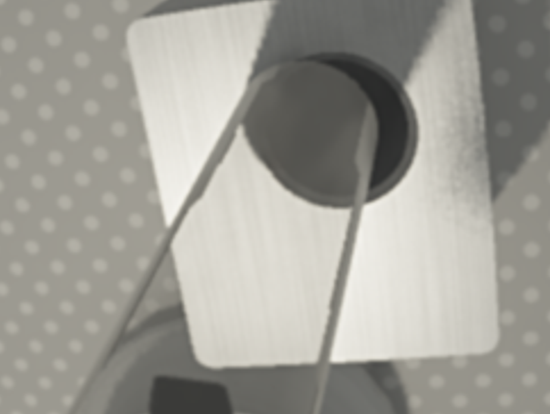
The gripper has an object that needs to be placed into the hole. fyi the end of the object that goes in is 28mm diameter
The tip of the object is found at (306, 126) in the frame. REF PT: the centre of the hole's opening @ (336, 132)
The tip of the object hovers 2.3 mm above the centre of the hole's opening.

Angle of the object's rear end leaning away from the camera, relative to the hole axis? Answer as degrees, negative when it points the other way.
+6
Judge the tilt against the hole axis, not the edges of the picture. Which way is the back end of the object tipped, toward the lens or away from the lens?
Away from the lens
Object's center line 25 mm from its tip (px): (285, 184)
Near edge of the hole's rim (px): (359, 66)
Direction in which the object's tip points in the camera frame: [0.30, -0.52, 0.80]
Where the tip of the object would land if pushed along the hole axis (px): (307, 123)
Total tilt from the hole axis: 6°
